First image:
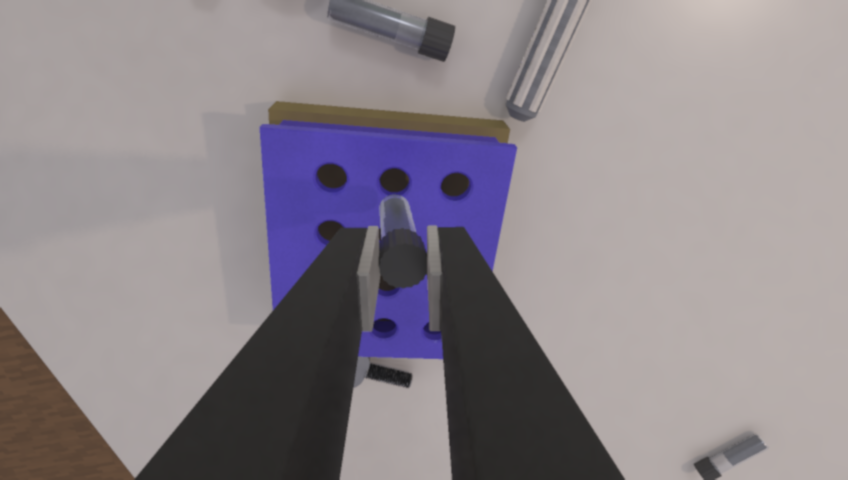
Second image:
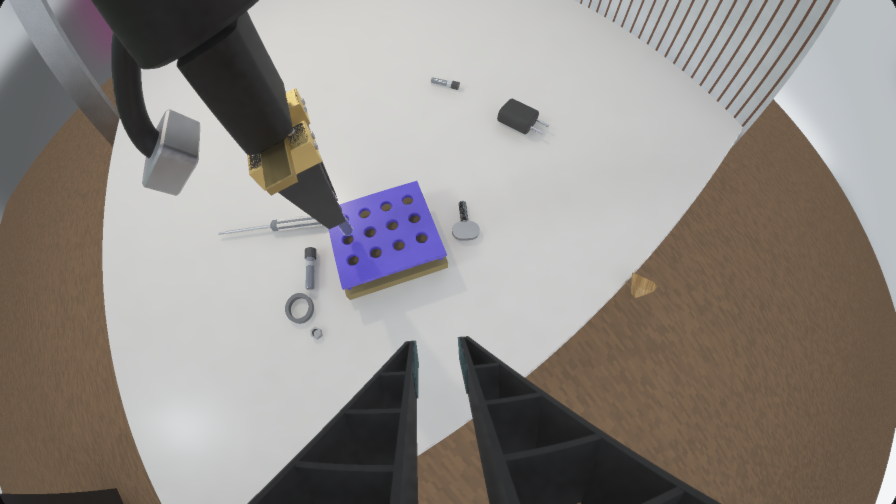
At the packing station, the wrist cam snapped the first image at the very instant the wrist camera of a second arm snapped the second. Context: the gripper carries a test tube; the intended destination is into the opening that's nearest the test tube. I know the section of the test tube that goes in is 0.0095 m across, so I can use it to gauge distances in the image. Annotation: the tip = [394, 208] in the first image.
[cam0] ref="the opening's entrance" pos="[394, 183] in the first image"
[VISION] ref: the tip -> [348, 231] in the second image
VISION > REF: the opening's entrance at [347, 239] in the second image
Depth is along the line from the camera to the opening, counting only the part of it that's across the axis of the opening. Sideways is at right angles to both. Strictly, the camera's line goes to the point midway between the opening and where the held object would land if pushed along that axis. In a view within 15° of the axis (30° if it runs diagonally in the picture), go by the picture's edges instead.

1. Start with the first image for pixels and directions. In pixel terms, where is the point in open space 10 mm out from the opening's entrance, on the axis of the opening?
[394, 195]
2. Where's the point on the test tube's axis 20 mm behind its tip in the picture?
[398, 232]
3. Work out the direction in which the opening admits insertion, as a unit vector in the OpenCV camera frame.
[-0.06, -0.48, 0.87]
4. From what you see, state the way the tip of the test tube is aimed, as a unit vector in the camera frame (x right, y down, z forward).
[-0.12, -0.40, 0.91]
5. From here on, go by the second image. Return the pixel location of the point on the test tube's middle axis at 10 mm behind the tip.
[344, 225]
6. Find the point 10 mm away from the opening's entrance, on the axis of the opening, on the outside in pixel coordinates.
[344, 233]
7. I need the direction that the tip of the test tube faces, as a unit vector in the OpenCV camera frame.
[0.07, 0.42, 0.90]
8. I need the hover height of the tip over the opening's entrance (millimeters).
10.8
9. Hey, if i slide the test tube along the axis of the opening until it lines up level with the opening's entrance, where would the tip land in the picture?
[351, 237]
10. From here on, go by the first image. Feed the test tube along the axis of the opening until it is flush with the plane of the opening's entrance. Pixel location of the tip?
[394, 194]
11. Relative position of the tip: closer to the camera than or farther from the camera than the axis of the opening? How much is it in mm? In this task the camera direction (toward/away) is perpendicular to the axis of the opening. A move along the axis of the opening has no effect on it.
3.8 mm farther
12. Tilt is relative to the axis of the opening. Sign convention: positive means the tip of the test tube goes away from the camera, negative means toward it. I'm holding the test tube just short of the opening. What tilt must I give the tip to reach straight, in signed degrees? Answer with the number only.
-5.2
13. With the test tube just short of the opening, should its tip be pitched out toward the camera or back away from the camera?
Out toward the camera
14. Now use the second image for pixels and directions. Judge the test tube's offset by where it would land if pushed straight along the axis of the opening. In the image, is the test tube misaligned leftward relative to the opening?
No
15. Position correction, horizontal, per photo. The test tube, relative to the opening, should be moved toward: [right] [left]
Left
